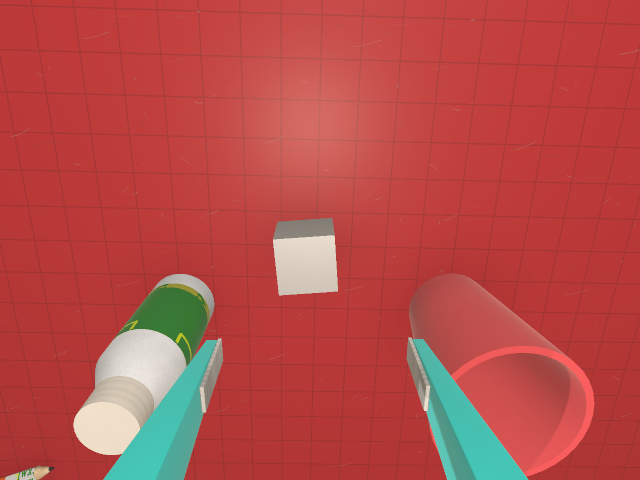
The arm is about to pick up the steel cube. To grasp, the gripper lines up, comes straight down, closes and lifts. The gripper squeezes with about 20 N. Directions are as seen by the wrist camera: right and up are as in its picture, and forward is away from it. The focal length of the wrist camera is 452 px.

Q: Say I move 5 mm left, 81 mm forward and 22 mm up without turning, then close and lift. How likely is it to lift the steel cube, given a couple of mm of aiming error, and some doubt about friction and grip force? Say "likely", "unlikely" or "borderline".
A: unlikely

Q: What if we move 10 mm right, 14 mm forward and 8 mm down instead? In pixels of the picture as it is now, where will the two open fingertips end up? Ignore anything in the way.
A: [254, 360] and [424, 359]

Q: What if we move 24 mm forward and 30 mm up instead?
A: [234, 267] and [396, 266]

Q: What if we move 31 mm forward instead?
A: [237, 332] and [393, 331]

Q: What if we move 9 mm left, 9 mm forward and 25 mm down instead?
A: [205, 407] and [380, 406]

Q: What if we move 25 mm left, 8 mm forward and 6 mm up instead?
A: [164, 329] and [341, 328]

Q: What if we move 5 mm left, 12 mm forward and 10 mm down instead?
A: [215, 367] and [388, 366]

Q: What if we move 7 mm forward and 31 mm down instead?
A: [226, 422] and [403, 421]

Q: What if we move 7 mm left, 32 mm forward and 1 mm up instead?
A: [223, 330] and [379, 329]
